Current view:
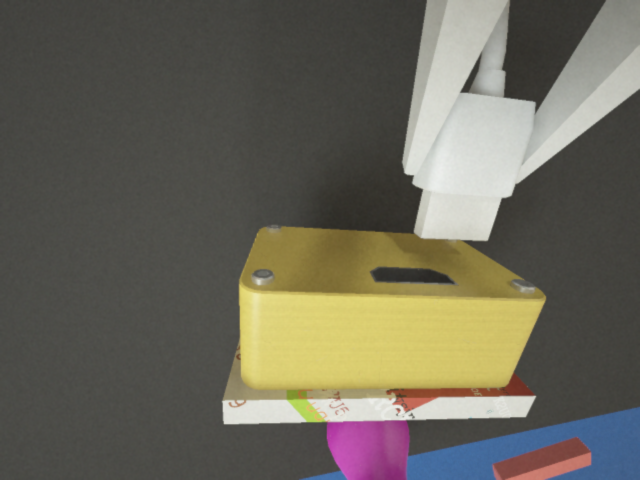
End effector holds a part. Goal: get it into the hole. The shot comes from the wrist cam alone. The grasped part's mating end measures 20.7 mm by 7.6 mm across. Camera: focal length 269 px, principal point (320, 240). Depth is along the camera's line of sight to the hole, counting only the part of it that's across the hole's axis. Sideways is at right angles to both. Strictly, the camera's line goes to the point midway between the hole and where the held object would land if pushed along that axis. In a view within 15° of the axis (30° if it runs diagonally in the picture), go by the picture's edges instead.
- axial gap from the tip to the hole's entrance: 8.6 mm

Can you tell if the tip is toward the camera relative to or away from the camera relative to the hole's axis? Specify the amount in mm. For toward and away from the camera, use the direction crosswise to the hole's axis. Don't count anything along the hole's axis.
away, 15.6 mm

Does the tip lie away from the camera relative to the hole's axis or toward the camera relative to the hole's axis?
away
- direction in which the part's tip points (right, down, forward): [-0.09, 0.93, 0.35]

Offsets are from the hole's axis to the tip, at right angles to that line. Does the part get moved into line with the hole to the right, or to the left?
left

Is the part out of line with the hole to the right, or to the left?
right

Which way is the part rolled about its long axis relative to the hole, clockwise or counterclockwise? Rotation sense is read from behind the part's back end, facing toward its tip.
counterclockwise
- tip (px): (447, 235)
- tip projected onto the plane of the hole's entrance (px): (440, 261)
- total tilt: 0.0°
